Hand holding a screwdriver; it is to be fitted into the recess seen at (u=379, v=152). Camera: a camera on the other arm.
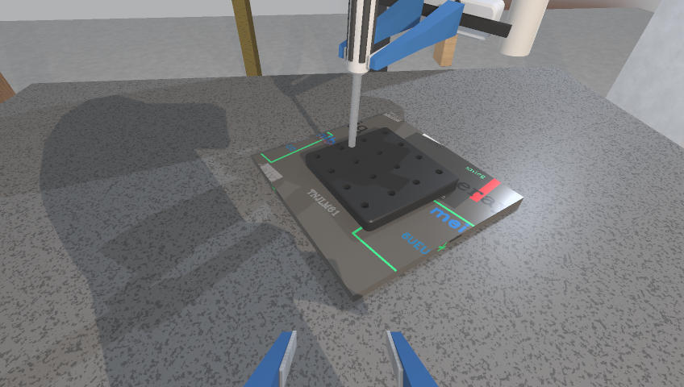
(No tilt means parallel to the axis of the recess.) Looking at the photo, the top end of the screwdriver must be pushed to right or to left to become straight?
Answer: left

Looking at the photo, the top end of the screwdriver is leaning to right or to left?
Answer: right

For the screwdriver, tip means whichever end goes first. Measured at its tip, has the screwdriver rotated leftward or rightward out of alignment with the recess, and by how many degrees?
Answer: Leftward, 3°

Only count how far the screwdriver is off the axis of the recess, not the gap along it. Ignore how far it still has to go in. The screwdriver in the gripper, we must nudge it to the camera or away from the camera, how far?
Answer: Away from the camera, 16.6 mm.

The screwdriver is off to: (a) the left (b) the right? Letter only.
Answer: a

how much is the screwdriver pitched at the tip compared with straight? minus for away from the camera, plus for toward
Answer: -5°
